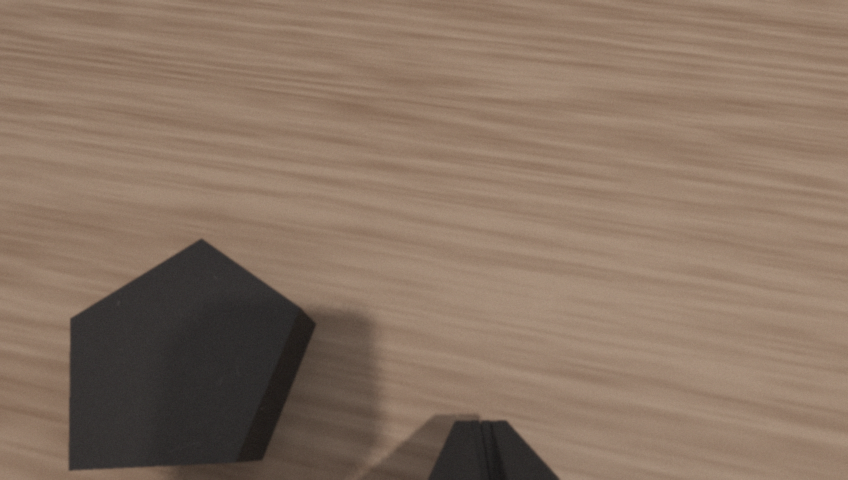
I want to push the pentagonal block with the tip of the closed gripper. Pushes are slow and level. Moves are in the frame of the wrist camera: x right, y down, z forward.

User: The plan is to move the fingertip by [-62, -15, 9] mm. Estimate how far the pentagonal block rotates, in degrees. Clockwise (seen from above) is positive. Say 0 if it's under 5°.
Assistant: 0
